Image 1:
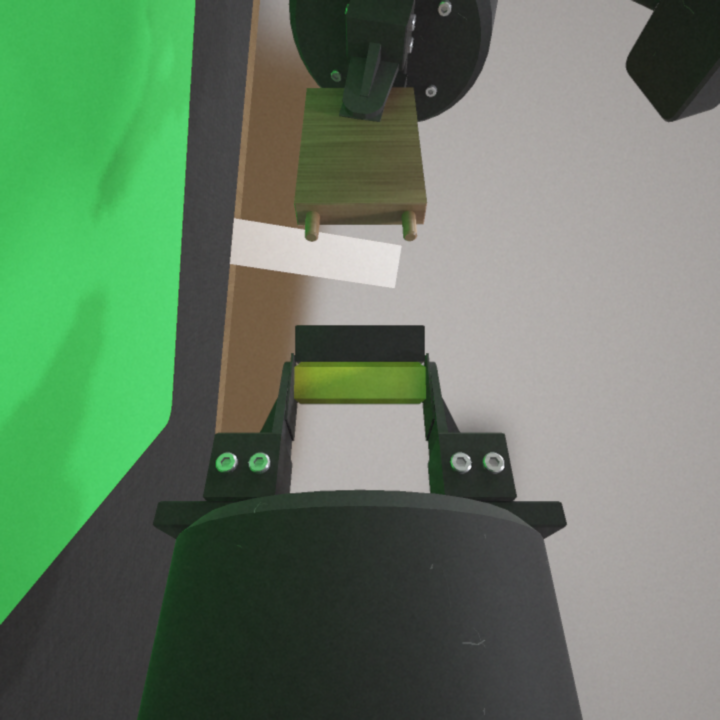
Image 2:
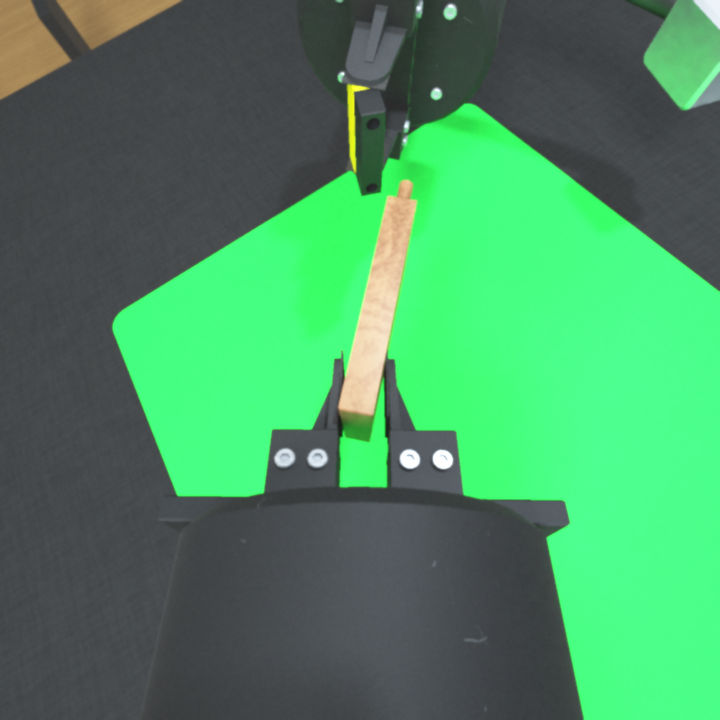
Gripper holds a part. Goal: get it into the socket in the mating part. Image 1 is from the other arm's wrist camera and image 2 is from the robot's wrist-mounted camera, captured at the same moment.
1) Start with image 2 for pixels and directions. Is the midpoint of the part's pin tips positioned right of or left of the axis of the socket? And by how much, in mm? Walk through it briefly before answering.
Leading end at (402, 214), socket at (372, 158)
Gap along the axis ≈ 27.2 mm
Pushed straight in, it lands at (384, 156)
Its miss has a component of 12.3 px right
Scale that way ≈ 2.73 px/mm
Offset = 12.3 / 2.73 = 4.5 mm
Answer: right, 4.5 mm
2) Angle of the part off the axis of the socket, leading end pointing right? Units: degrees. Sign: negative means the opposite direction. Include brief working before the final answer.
Leading end at (402, 214)
50 mm back along its center line: (374, 343)
If it were straight, that would be at (442, 342)
The difference has a component of 64.1 px left
At about 3.19 px/mm, that's 64.1 / 3.19 = 20.1 mm
Its back end leans asin(20.1 / 50) = 24° that way, so its leading end points right
Answer: +24
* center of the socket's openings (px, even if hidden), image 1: (359, 327)
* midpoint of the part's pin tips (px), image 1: (360, 237)
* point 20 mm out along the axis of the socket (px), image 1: (359, 265)
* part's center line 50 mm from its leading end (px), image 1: (360, 140)
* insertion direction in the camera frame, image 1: [0.00, 0.99, -0.11]
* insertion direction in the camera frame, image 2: [-0.22, -0.92, 0.34]
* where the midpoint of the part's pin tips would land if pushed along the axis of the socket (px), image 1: (360, 324)
